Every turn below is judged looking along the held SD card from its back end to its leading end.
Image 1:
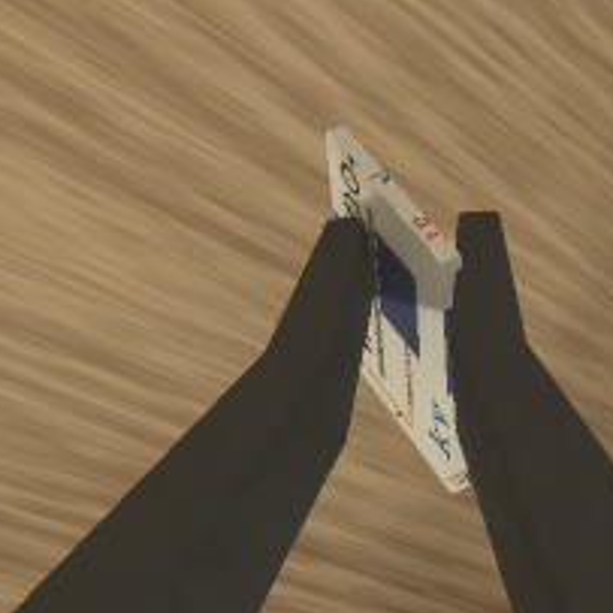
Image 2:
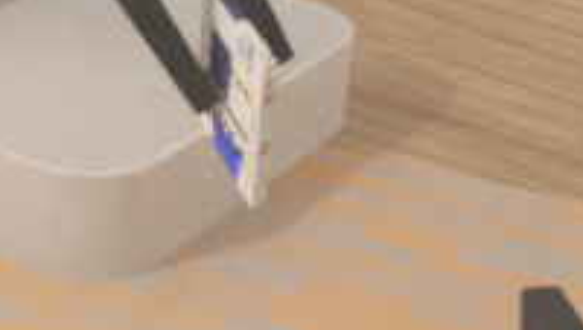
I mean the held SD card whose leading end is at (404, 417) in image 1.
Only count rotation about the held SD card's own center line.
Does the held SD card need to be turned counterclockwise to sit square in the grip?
no

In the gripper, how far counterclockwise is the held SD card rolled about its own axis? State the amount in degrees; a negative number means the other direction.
+30.4
